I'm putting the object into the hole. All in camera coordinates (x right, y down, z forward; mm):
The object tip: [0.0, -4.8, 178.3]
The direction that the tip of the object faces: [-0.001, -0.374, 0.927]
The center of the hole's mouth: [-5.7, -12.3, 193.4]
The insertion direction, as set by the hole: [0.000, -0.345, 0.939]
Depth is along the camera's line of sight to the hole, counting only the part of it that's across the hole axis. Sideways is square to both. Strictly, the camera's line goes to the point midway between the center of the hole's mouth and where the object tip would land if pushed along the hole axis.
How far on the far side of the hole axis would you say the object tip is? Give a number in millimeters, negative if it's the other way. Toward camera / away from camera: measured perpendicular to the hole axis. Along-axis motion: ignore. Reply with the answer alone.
1.6

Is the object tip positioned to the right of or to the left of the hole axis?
right

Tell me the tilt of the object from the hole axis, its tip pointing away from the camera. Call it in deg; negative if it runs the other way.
-2
